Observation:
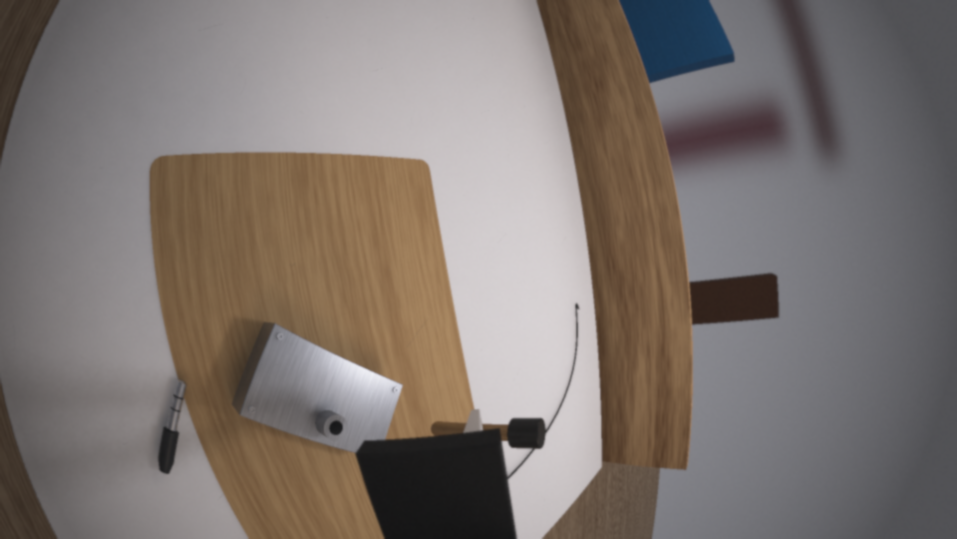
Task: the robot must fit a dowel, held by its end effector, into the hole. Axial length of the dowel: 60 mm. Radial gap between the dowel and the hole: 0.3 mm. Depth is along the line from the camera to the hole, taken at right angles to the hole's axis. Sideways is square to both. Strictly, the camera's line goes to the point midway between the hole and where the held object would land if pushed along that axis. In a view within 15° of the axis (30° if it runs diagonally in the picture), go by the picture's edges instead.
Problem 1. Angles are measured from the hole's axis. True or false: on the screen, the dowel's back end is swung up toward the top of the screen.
True
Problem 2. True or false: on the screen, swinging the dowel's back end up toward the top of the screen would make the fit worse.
True
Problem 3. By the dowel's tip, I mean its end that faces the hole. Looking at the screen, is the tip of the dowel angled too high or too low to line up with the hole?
Too low
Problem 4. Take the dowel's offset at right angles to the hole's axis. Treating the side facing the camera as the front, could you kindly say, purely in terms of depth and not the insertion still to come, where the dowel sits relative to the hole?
Behind it
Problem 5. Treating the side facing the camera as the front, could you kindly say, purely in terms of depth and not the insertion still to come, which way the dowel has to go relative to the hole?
Toward the front
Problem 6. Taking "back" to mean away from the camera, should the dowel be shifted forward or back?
forward
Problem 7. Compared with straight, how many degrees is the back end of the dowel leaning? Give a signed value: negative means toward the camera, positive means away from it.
+13°
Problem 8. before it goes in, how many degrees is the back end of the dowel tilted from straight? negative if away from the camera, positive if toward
-13°
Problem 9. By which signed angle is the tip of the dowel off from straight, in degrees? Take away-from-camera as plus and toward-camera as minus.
-13°
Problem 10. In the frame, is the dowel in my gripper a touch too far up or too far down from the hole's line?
up
